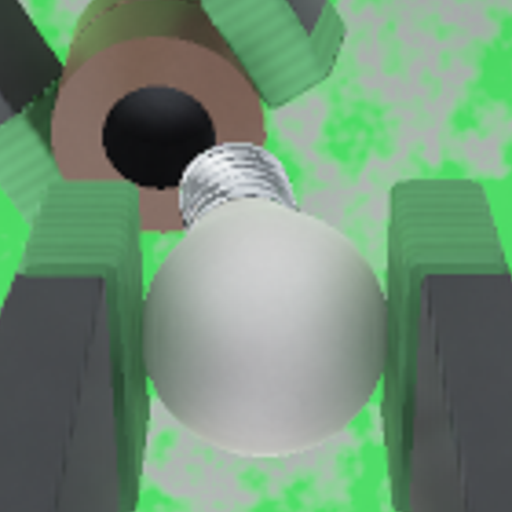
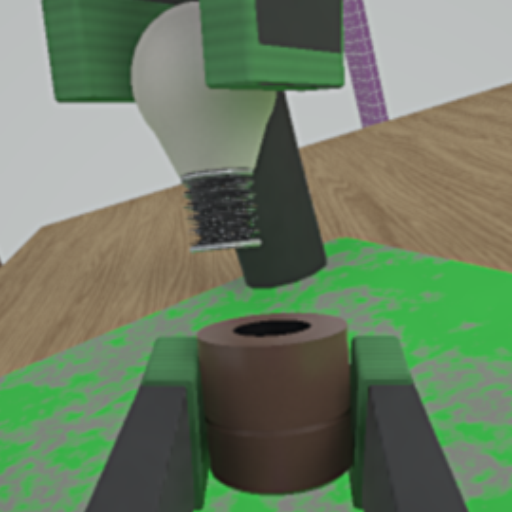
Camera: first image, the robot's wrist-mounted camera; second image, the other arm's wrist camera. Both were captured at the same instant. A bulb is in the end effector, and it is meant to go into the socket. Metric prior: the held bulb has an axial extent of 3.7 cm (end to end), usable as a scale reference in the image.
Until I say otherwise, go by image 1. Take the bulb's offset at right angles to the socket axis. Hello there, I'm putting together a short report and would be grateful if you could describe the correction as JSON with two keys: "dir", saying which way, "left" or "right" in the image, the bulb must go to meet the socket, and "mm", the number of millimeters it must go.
{"dir": "left", "mm": 8}
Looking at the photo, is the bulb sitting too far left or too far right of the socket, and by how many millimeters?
Too far right, 8 mm
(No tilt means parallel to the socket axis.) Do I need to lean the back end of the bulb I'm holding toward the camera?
Yes.
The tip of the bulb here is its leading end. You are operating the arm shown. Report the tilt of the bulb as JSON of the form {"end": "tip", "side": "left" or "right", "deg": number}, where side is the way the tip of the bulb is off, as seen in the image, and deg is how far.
{"end": "tip", "side": "left", "deg": 6}
